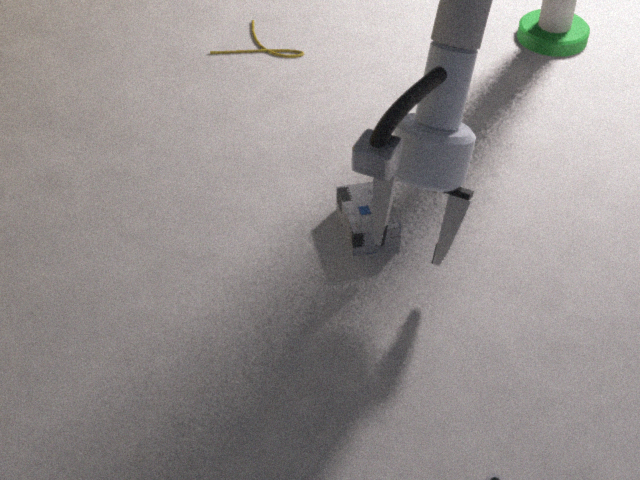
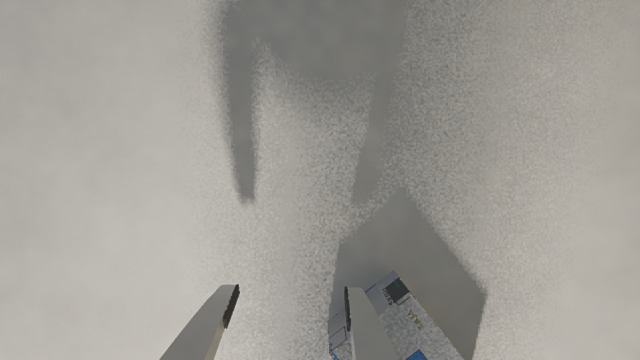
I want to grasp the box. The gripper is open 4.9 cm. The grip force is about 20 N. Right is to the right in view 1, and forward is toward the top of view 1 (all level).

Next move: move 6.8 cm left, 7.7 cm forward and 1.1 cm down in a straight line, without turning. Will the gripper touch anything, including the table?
Yes
